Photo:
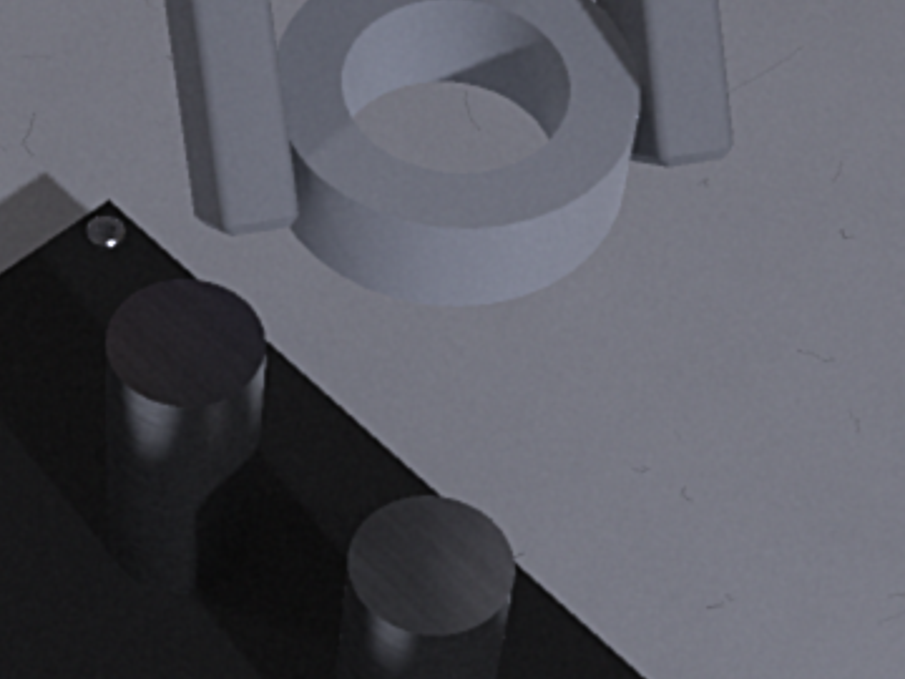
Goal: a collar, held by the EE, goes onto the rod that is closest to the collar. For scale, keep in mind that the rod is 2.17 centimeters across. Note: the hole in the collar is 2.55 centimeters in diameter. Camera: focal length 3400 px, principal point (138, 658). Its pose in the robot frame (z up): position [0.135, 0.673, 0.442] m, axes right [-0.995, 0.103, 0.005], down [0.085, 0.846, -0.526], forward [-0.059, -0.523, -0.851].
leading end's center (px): (445, 165)
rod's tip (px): (431, 564)
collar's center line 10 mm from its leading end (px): (453, 108)
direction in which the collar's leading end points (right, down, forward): [-0.01, 0.53, 0.85]
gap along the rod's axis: 67 mm
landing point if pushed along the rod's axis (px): (403, 498)
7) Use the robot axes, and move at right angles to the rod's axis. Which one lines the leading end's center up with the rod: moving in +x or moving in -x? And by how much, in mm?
-x, 2 mm
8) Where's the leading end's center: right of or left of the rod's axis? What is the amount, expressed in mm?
left, 5 mm
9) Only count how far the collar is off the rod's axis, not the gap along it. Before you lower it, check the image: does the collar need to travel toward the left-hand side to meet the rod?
No
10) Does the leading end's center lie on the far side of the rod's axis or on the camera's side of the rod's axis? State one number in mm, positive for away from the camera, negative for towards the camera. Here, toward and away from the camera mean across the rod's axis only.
10
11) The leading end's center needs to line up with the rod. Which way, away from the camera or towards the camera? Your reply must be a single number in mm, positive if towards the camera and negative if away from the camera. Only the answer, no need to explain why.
10
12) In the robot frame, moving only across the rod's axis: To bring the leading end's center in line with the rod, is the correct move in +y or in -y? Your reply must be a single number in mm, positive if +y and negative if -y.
11
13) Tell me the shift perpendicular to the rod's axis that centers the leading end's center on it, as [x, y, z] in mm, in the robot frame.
[-2.1, 10.7, 0.0]
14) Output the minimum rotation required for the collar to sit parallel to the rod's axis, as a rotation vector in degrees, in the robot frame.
[0, 0, 0]
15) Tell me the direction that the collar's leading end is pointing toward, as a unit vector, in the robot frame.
[0.00, 0.00, -1.00]
